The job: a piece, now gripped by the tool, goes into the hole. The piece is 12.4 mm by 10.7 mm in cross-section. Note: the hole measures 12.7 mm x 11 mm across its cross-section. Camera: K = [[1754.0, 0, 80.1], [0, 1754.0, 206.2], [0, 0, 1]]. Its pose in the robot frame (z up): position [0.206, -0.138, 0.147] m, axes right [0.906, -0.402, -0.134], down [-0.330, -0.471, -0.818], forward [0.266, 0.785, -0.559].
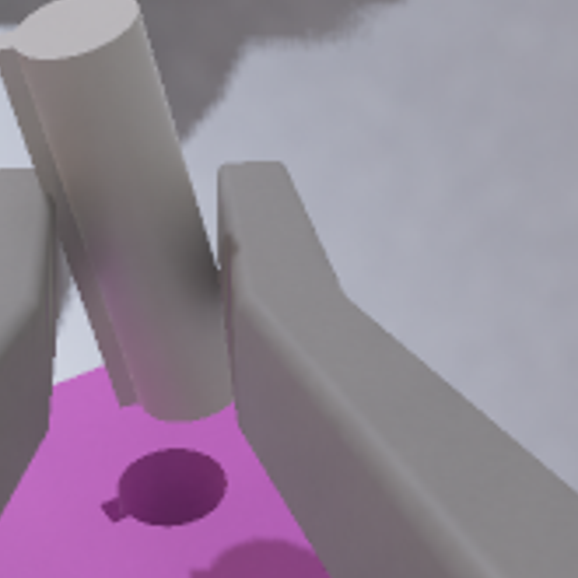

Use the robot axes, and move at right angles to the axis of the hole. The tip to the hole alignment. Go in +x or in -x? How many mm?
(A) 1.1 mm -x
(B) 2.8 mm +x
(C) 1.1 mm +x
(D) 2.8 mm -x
D
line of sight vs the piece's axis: 51.0 degrees
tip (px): (192, 383)
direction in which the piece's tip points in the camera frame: [0.28, 0.80, 0.54]
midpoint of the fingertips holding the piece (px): (138, 228)
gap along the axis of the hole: 13.5 mm
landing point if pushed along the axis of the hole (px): (206, 487)
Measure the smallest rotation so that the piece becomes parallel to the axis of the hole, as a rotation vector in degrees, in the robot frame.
[4, 7, 0]
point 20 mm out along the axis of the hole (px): (148, 328)
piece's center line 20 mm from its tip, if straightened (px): (170, 209)
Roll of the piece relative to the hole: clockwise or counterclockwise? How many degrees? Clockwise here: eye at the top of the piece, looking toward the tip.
25.3 degrees clockwise
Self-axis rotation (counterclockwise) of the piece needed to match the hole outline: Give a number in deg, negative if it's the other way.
25.3
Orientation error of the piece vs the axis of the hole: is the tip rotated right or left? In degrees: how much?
8.4 degrees right
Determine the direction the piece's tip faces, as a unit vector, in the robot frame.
[0.13, -0.07, -0.99]
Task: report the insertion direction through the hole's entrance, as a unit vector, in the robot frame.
[0.00, 0.00, -1.00]
